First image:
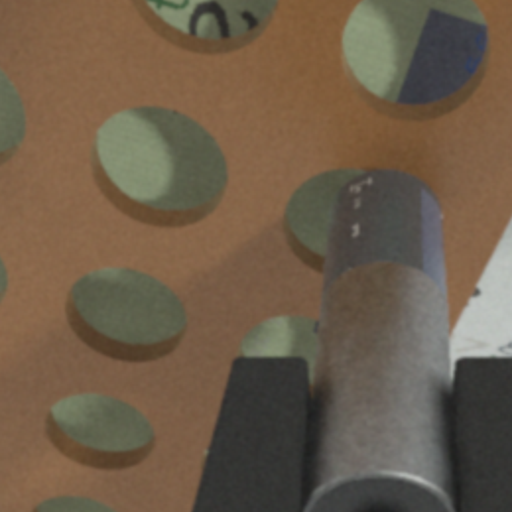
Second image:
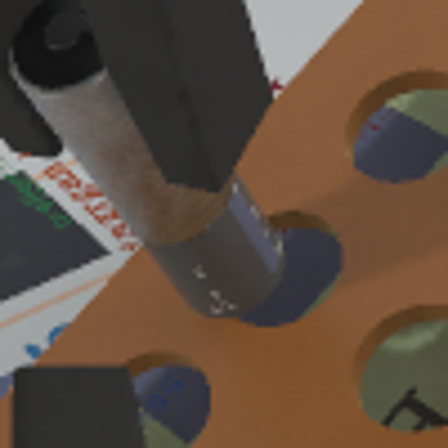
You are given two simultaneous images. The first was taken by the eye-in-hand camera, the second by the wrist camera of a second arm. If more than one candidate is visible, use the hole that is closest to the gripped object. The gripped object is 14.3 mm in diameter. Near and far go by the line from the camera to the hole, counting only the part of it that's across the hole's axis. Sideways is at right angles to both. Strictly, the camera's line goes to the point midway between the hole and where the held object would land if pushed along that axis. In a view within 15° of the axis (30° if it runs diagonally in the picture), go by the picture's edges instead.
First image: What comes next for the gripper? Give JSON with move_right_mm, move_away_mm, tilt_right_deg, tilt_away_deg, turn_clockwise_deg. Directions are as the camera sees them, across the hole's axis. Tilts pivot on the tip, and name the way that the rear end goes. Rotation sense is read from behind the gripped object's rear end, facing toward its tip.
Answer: {"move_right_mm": -4.8, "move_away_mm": 2.8, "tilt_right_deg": 1, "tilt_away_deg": 0, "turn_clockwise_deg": 0}
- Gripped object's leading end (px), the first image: (385, 218)
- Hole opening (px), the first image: (348, 226)
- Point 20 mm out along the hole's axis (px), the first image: (343, 323)
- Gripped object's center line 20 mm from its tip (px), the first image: (383, 317)
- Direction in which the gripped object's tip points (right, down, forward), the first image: [0.01, -0.69, 0.72]
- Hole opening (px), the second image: (278, 268)
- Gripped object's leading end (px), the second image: (231, 270)
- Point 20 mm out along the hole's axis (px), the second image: (224, 186)
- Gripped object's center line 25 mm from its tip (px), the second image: (159, 166)
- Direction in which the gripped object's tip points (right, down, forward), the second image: [0.45, 0.39, 0.80]
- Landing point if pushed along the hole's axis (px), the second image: (237, 278)
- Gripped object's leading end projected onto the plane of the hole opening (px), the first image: (385, 208)
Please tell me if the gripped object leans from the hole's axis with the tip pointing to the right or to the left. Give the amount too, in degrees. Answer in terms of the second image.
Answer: 1° left
